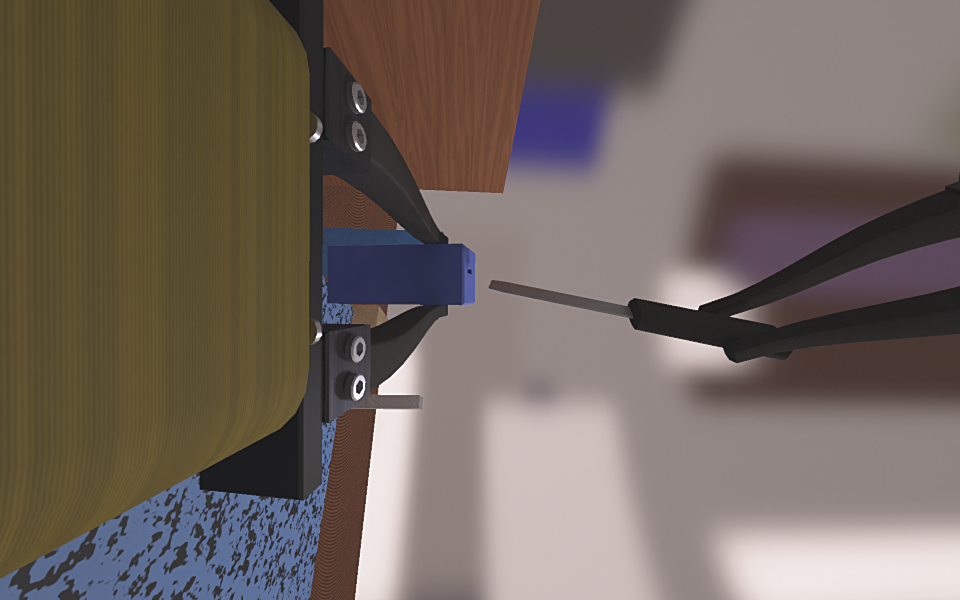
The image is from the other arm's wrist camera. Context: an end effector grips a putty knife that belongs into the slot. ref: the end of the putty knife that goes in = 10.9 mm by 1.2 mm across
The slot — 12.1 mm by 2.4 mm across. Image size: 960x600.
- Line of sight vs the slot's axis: 79°
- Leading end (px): [490, 283]
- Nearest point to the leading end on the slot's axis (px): [490, 270]
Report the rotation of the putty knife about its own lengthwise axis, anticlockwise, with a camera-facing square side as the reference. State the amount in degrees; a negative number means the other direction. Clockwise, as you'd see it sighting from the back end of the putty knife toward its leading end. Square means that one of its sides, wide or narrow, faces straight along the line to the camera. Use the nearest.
26
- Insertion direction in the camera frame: [-0.99, -0.01, 0.16]
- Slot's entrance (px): [469, 270]
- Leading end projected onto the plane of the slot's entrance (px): [469, 283]
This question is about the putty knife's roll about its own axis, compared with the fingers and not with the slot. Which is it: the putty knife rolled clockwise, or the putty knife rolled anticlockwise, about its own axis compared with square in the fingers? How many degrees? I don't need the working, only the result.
8° clockwise
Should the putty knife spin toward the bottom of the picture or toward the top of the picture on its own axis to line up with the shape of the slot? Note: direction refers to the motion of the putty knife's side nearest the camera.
Up
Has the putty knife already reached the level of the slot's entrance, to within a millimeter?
No
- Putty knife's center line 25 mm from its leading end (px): [536, 293]
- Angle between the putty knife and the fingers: 39°
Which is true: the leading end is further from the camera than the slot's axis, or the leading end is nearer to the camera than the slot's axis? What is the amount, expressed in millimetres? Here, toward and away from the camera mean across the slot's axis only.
Unclear from this view: probably between 11 mm nearer and 1 mm further. A closer look or another angle would help.
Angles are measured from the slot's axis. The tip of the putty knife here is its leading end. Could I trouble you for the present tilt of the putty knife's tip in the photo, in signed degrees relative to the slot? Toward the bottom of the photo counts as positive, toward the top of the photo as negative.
-11°
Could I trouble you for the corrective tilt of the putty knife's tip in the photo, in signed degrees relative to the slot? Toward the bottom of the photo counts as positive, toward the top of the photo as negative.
+11°
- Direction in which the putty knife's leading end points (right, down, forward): [-0.97, -0.20, 0.12]
